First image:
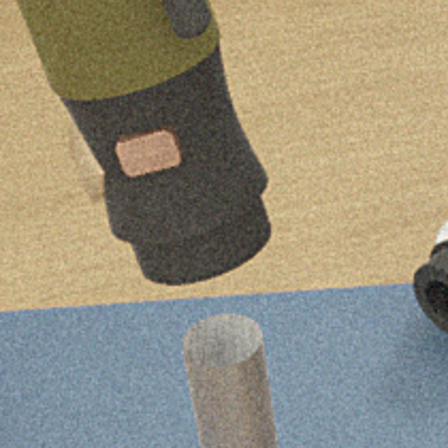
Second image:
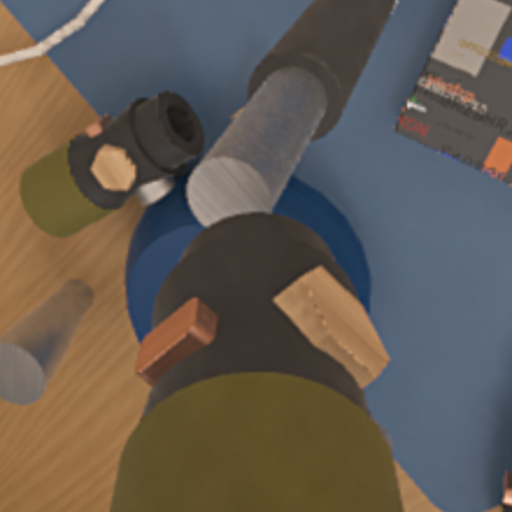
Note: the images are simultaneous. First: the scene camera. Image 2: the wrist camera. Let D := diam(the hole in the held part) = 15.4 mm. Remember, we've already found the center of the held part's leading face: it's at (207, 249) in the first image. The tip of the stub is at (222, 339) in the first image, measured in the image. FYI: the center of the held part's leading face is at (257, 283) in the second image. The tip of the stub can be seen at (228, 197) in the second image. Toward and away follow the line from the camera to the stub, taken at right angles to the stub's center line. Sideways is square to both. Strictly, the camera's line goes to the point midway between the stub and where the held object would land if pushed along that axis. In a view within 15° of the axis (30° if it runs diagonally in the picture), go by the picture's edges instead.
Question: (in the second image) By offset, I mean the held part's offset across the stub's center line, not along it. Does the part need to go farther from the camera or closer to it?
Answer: Closer to the camera, by 2.6 mm.
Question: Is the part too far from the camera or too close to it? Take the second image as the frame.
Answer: Too far from the camera, by 2.6 mm.
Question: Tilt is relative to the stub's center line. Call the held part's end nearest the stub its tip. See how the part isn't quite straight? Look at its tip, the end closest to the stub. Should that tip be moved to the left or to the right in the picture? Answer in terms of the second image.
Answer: Right
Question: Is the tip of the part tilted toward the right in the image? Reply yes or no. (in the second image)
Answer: no
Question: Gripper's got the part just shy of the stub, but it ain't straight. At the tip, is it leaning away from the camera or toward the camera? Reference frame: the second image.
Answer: Away
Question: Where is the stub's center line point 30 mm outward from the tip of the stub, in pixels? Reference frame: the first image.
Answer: (201, 216)
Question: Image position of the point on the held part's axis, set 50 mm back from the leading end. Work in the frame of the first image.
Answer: (119, 14)
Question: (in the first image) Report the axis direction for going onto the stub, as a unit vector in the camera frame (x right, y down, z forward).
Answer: [-0.01, 0.80, 0.60]
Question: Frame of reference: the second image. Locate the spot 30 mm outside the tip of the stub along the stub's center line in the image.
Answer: (164, 294)
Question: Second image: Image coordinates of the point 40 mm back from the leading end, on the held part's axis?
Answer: (256, 480)
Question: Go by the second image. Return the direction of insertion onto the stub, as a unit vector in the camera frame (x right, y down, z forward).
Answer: [0.26, -0.32, 0.91]
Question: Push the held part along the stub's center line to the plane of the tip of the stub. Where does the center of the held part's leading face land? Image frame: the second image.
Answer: (278, 241)
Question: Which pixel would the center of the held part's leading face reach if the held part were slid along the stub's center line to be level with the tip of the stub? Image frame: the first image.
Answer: (215, 302)
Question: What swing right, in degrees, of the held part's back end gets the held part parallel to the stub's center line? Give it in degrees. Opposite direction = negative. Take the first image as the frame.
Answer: 10
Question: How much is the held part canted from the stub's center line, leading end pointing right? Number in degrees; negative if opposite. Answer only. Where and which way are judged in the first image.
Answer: 10
